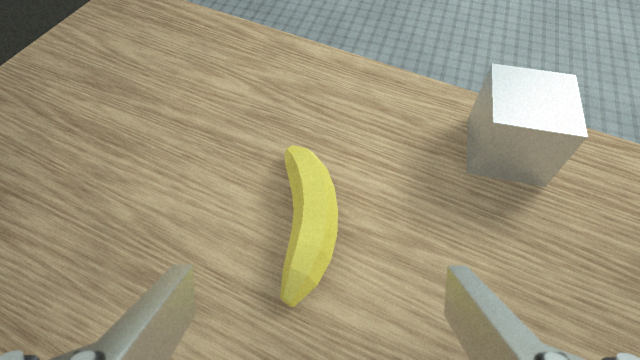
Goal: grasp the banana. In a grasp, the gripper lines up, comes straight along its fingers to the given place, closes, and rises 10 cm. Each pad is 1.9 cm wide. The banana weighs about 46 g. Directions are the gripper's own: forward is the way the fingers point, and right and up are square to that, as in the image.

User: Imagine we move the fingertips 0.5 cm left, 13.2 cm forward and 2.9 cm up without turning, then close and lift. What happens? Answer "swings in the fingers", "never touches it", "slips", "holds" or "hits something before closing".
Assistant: never touches it
